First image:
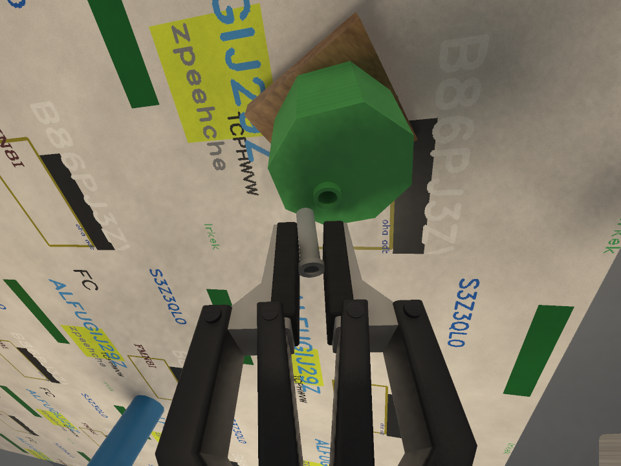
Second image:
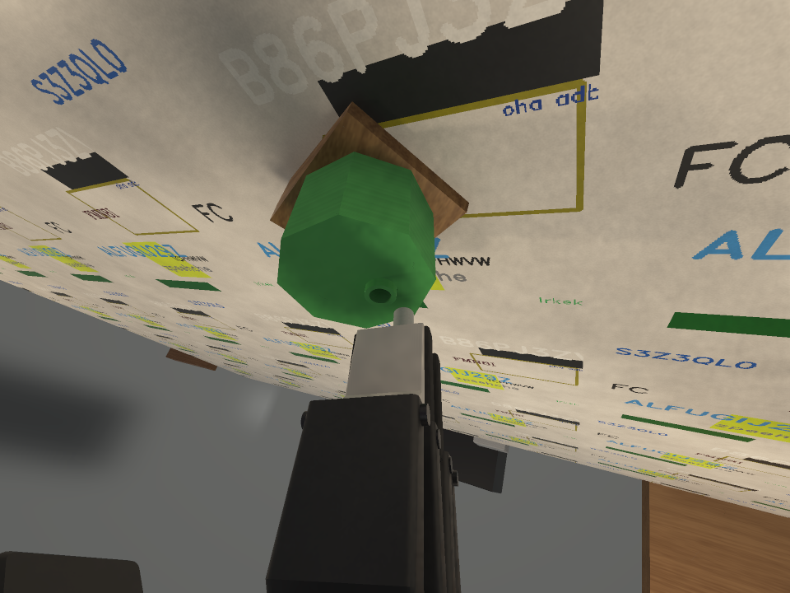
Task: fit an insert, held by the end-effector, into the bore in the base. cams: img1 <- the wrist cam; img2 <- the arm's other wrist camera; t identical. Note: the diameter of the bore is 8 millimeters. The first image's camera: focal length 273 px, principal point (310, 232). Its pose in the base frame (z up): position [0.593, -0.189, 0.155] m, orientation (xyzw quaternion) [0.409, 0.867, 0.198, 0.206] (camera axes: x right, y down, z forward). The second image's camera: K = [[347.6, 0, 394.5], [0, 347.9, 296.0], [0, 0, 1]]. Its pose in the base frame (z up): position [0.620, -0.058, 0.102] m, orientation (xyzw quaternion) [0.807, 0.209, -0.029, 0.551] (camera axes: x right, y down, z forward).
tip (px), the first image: (305, 214)
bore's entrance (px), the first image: (327, 198)
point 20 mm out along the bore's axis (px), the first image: (330, 236)
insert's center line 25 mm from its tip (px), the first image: (310, 264)
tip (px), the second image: (403, 314)
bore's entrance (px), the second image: (380, 296)
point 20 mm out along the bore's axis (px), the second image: (375, 343)
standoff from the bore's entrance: 0.0019 m
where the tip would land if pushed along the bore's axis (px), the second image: (403, 310)
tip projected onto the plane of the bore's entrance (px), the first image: (304, 210)
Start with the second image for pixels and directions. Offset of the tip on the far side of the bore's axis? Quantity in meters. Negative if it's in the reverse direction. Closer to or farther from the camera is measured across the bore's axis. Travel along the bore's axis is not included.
0.0071
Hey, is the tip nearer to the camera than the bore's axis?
no
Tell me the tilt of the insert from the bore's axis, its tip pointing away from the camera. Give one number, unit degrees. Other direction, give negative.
5
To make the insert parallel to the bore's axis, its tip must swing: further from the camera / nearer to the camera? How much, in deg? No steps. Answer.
nearer, 5°
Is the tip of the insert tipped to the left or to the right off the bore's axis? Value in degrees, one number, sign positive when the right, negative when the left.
-1
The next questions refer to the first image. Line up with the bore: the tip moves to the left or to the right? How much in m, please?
right, 0.0096 m
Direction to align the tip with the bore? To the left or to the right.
right
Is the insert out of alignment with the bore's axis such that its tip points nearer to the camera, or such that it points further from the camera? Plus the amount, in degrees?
nearer, 2°
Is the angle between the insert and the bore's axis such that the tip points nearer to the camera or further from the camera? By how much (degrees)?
nearer, 2°
